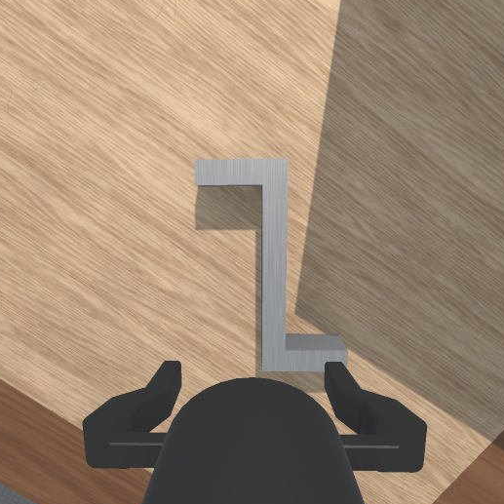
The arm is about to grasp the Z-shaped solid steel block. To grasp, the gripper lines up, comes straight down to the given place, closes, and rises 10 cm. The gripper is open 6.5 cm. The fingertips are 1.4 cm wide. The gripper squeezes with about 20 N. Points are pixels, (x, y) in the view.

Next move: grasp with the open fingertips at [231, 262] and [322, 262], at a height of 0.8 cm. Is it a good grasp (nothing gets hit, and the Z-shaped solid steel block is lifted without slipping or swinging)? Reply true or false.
true
